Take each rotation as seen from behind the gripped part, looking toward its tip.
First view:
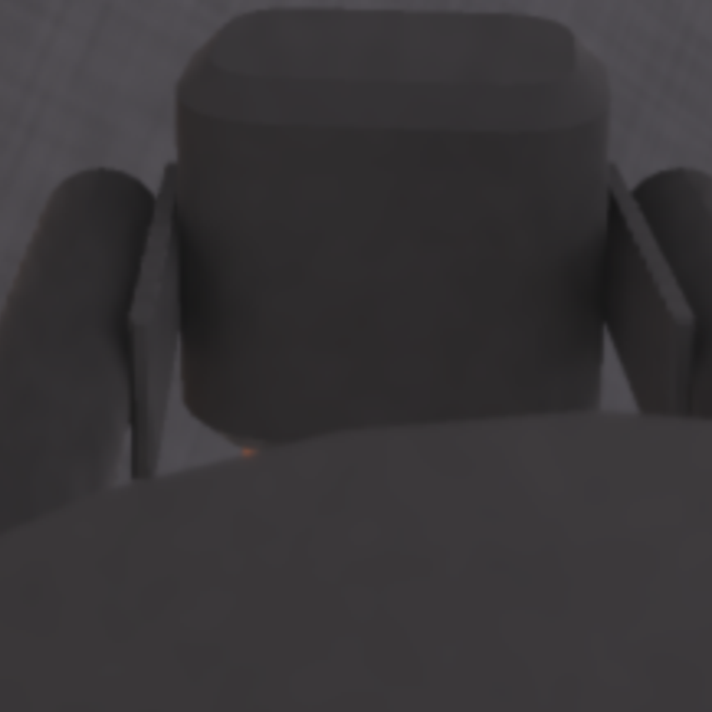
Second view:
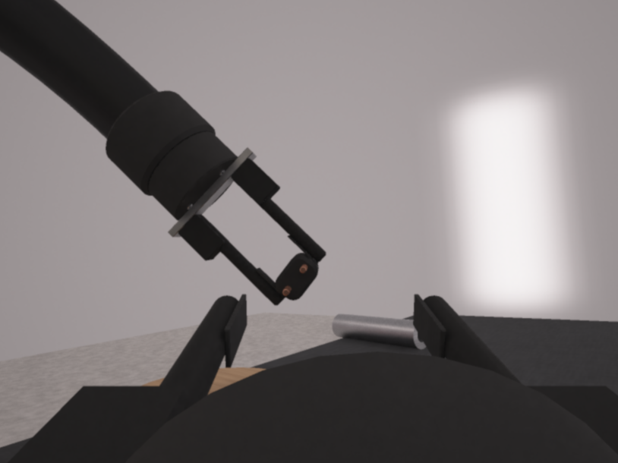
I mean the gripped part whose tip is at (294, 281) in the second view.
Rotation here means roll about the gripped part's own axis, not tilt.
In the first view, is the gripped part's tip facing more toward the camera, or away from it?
away

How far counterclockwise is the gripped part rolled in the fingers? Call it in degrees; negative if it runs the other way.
-6
